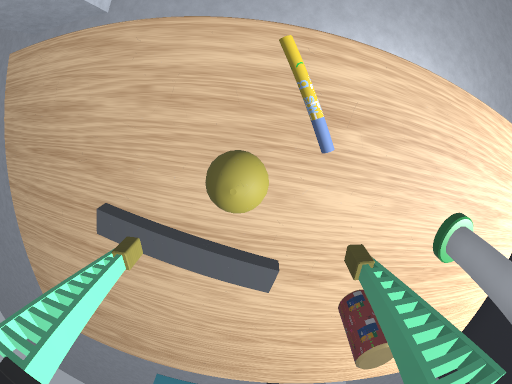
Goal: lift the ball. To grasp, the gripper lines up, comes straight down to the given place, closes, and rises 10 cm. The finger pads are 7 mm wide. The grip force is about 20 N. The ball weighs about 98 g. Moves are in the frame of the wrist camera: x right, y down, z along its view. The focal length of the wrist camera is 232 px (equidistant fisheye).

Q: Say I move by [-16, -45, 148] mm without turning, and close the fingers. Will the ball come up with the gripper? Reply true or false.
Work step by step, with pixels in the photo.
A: Open fingertips: [190, 176] and [281, 178]
Their height above the table: 27 mm
Way in: clear.
The fingers overlap it by 41 mm from their tips.
Width at the pads: 67 mm
Once gripped, the pads press on it head-on.
Weight: about 98 g
Center of mass: [237, 181], 3 mm horizontally from the middle of where it's gripped
The pads can hold that.
Answer: true
